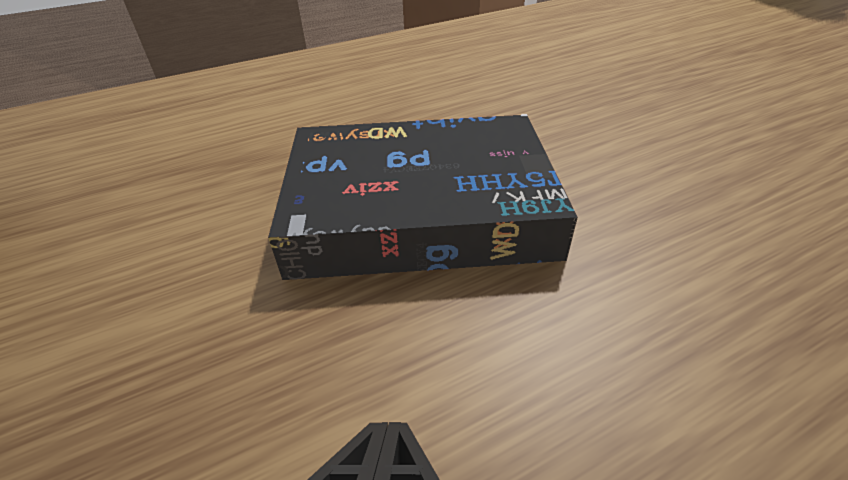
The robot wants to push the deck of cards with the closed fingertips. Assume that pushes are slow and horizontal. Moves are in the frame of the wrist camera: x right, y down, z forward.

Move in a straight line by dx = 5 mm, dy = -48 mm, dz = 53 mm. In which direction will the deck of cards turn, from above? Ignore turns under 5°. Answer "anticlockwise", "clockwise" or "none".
none

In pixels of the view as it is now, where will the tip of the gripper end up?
(417, 216)

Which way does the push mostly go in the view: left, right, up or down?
up

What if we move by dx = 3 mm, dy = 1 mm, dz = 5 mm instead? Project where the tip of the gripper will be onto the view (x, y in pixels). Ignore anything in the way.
(402, 434)
